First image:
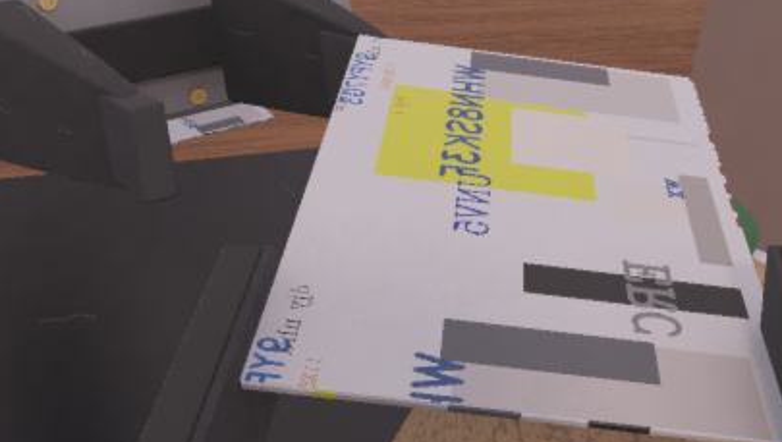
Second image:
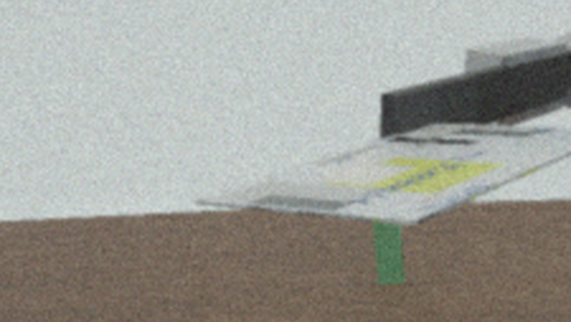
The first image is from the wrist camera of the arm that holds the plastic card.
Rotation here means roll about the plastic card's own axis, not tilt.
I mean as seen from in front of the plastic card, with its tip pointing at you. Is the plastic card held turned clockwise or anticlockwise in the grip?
Anticlockwise
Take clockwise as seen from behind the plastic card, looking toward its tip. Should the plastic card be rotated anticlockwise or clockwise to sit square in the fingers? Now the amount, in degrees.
8 degrees anticlockwise
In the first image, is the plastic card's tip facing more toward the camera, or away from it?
Away
